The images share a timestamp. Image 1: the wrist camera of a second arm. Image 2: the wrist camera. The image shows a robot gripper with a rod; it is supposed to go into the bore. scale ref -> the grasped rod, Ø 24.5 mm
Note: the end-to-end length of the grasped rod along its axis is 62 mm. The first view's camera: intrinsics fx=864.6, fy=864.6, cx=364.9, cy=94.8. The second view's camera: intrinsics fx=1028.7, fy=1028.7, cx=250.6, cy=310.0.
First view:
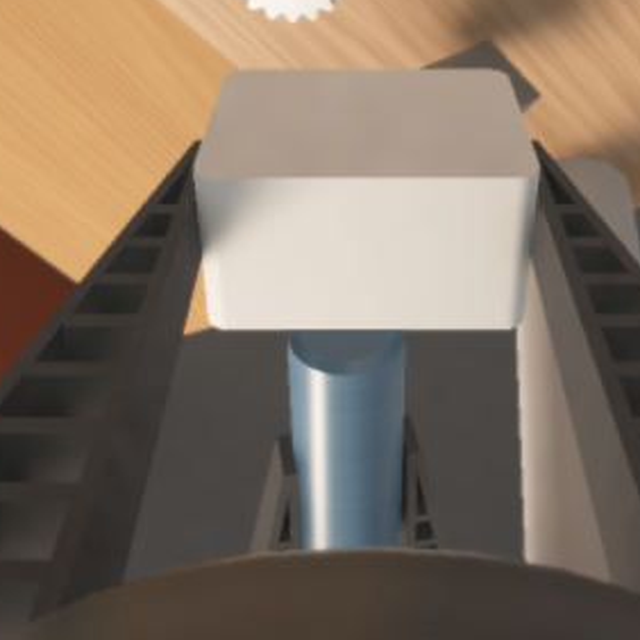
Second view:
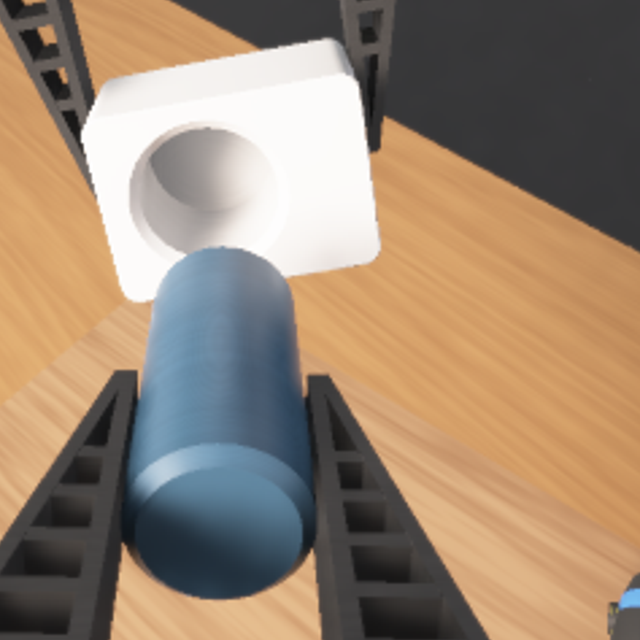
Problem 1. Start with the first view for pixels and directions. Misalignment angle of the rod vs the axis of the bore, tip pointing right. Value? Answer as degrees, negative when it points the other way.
0
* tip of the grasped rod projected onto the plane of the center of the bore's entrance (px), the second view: [225, 248]
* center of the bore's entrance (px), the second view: [208, 198]
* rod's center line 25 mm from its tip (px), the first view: [347, 414]

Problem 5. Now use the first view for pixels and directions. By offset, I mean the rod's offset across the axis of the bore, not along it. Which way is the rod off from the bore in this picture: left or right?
right
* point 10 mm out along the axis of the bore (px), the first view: [338, 301]
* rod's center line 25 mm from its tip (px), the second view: [222, 379]
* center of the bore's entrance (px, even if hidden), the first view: [337, 258]
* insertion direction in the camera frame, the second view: [-0.01, -0.46, 0.89]
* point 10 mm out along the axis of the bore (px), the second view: [207, 218]
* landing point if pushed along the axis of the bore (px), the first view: [345, 224]
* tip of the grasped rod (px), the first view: [346, 325]
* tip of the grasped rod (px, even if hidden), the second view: [224, 305]

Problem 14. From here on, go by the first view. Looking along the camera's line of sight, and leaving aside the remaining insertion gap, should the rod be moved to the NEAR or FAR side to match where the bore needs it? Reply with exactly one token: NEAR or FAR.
NEAR
